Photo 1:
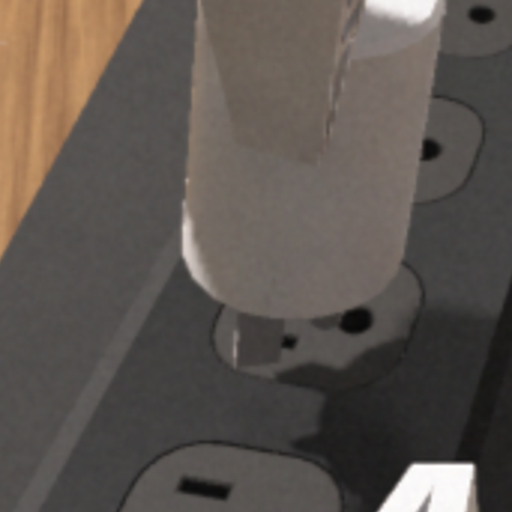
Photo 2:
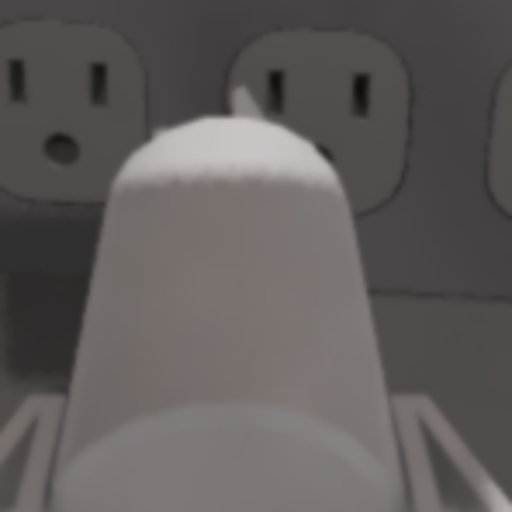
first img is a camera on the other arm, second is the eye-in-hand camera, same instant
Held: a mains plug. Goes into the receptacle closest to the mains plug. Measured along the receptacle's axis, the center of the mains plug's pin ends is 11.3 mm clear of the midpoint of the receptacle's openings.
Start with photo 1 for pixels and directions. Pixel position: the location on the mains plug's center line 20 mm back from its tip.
(296, 226)
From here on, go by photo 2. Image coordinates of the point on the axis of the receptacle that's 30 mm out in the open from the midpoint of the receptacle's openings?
(315, 222)
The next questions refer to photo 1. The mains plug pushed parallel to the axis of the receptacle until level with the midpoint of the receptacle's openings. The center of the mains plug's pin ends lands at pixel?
(289, 374)
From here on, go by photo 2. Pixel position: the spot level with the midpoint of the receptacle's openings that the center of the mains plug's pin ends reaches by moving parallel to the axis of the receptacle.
(234, 121)
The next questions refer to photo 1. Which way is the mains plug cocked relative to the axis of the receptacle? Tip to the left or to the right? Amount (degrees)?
8.6° left
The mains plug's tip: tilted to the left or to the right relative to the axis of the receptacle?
left
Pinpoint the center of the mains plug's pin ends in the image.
(284, 325)
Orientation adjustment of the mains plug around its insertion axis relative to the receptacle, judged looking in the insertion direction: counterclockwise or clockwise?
clockwise
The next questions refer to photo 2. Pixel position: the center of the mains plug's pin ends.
(228, 151)
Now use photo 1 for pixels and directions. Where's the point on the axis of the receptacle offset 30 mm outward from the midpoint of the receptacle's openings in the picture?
(308, 176)
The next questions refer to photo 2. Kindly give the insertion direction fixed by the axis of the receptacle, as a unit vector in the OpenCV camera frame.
[0.09, -0.33, 0.94]
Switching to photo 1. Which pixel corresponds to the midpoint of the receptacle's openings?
(319, 312)
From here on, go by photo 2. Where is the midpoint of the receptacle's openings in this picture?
(316, 127)
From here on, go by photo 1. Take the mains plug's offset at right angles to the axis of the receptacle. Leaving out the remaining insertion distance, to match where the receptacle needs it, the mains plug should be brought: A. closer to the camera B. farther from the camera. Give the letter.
B
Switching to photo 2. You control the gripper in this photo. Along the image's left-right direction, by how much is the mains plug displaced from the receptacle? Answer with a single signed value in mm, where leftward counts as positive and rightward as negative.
+12.4 mm
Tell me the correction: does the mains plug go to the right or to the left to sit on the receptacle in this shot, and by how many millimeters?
To the right, 12.4 millimeters
